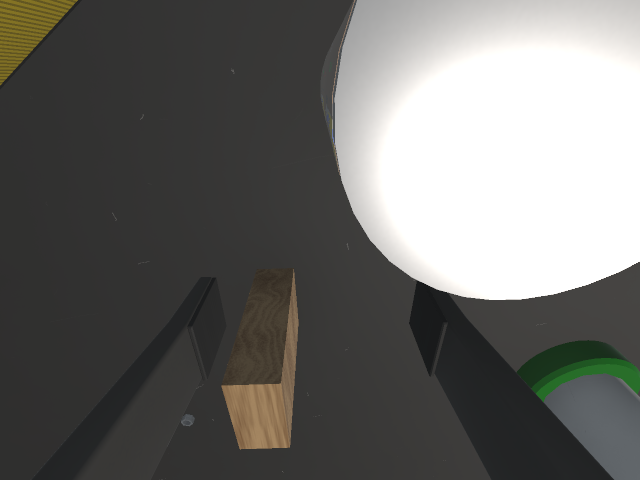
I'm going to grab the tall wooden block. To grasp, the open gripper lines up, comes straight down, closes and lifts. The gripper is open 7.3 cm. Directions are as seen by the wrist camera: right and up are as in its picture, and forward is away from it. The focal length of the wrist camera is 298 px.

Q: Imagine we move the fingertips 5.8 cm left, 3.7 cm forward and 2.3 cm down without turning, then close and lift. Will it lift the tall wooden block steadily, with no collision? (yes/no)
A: no

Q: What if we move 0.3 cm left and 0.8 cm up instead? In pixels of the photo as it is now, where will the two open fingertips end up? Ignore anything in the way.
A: (213, 282) and (404, 280)

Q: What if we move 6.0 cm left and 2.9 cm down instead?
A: (64, 378) and (256, 375)

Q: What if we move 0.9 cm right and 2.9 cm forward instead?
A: (261, 290) and (413, 287)

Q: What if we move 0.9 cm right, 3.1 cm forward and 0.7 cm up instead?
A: (261, 273) and (411, 271)

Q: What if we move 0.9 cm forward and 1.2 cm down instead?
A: (229, 326) and (406, 324)

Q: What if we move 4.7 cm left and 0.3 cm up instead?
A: (97, 294) and (289, 291)

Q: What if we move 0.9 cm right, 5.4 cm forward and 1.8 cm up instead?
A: (270, 251) and (399, 249)

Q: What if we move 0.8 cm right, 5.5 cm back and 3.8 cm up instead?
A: (170, 166) and (538, 162)
